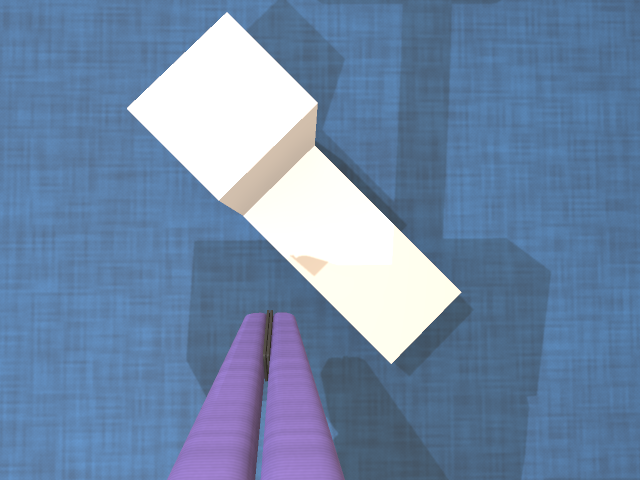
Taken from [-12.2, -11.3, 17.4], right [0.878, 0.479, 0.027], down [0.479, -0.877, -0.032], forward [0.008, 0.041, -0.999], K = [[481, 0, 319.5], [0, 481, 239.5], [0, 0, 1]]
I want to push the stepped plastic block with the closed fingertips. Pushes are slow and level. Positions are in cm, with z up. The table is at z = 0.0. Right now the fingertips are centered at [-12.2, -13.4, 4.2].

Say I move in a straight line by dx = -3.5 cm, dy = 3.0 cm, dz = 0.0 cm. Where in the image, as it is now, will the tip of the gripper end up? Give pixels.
[211, 164]

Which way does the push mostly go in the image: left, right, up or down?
up

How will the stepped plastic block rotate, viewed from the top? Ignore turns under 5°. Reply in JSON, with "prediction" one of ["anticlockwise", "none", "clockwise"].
{"prediction": "clockwise"}

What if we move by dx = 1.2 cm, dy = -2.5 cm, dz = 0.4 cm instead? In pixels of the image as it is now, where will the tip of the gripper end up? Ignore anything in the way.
[263, 433]
